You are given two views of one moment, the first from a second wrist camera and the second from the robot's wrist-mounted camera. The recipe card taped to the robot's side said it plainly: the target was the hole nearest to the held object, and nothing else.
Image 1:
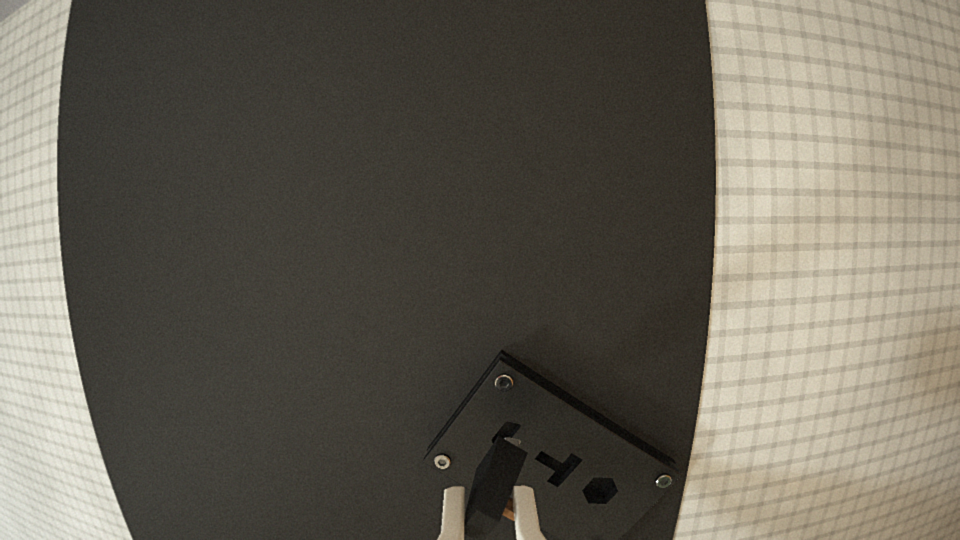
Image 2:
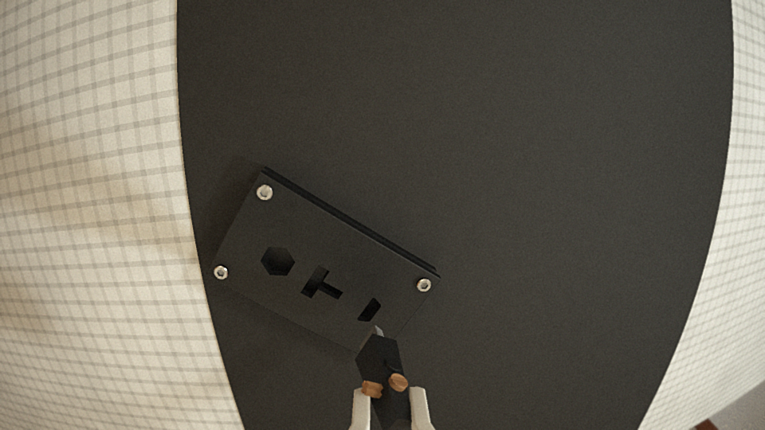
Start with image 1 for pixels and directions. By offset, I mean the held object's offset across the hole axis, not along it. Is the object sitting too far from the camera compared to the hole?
No
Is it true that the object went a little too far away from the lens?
No
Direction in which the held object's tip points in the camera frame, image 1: [0.18, -0.07, 0.98]
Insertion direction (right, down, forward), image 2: [-0.11, -0.30, 0.95]
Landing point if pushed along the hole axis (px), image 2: (368, 316)
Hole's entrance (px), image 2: (370, 311)
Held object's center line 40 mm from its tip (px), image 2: (395, 416)
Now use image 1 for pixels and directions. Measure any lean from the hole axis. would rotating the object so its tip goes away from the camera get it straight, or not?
no
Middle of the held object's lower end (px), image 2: (371, 336)
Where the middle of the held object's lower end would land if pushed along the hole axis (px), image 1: (506, 428)
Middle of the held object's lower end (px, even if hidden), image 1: (505, 450)
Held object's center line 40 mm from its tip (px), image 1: (482, 517)
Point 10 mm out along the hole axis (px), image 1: (503, 448)
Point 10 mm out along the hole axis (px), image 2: (372, 324)
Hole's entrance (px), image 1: (504, 434)
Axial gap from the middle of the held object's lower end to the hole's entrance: 15.1 mm
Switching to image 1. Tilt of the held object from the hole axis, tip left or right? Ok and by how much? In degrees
Right, 6°
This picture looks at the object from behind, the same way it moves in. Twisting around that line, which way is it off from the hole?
Counterclockwise.
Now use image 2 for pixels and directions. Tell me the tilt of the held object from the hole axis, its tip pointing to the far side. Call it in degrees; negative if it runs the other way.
-5
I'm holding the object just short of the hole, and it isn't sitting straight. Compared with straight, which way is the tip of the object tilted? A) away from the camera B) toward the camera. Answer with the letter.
B
